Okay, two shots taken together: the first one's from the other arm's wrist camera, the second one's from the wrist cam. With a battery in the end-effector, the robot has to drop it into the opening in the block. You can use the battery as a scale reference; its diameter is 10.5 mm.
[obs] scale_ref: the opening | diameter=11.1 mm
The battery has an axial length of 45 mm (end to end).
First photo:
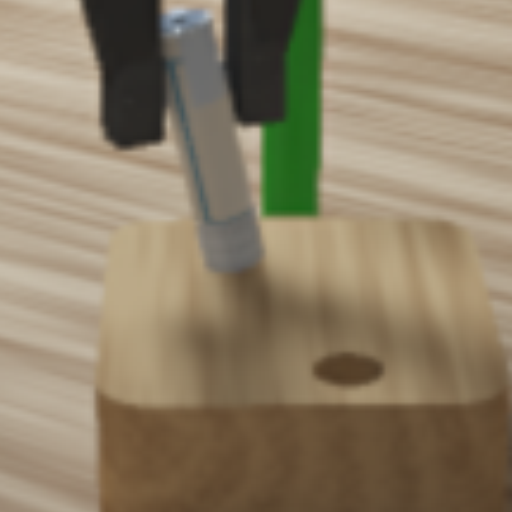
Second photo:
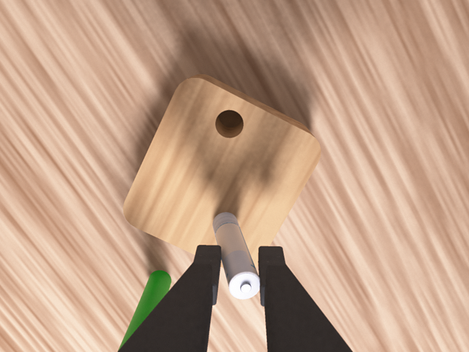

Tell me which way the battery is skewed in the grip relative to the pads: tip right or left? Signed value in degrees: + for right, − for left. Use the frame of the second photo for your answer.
-11
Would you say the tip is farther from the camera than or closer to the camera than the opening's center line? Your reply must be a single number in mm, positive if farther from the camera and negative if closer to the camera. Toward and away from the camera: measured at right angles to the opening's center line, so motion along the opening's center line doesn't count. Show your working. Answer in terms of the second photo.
The second photo: tip at [224, 223], opening at [229, 124]
The first photo: tip at [235, 259], opening at [348, 369]
Let g be the gap along the axis, d the offset away from the second photo's camera, and s the offset to the right in the second photo
s ≈ 2.7 mm
In the second photo it looks 40.6 mm out along the axis: 0.17 g + 0.98 d - 0.05 s = 40.6
In the first photo it looks 18.1 mm out along the axis: 0.88 g + 0.43 d - 0.19 s = 18.1
Solving: g = 0.9 mm, d = 41.4 mm
Final answer: 41.4
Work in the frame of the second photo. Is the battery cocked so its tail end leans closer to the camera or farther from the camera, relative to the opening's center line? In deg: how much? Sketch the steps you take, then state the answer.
Tip at [224, 223]
30 mm back along its center line: [237, 262]
If it were straight, that would be at [221, 257]
The difference has a component of 4.4 px farther from the camera
At about 2.59 px/mm, that's 4.4 / 2.59 = 1.7 mm
Its tail end leans asin(1.7 / 30) = 3° that way, so its tip points closer to the camera
Final answer: Farther, 3°
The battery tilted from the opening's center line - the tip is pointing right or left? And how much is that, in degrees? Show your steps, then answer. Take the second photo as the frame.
Tip at [224, 223]
30 mm back along its center line: [237, 262]
If it were straight, that would be at [221, 257]
The difference has a component of 16.4 px right
At about 2.87 px/mm, that's 16.4 / 2.87 = 5.7 mm
Its tail end leans asin(5.7 / 30) = 11° that way, so its tip points left
Final answer: Left, 11°
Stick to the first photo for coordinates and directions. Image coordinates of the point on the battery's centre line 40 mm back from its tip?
[184, 42]
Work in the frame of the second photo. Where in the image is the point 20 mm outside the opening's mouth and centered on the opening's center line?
[227, 133]
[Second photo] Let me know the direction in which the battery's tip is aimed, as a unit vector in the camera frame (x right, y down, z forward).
[-0.17, -0.35, 0.92]
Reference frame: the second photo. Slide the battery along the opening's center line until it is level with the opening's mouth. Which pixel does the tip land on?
[225, 222]
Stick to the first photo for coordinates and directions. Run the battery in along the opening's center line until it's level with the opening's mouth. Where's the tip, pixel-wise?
[235, 265]
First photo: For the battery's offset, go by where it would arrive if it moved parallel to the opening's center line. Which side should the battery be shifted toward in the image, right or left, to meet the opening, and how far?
Right, 18.1 mm
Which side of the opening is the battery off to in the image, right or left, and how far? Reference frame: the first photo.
Left, 18.1 mm
